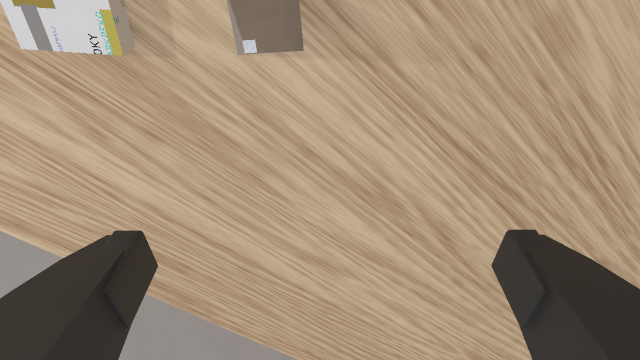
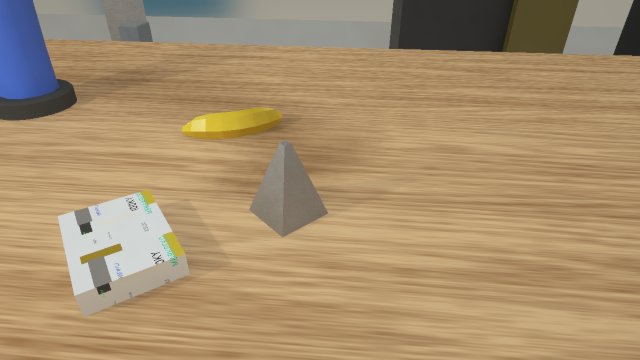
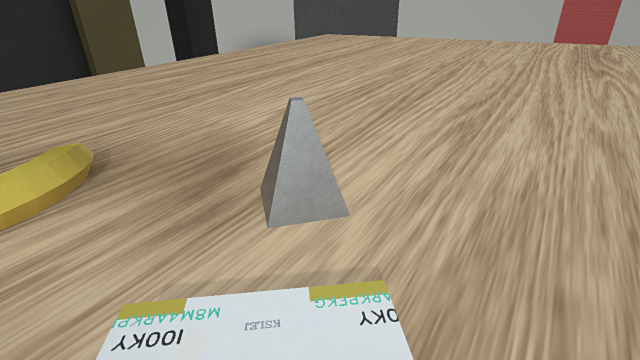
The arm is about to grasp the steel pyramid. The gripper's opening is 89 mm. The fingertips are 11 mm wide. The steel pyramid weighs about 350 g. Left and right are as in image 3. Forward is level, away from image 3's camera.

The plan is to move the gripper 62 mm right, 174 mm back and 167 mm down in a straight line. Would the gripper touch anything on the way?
No
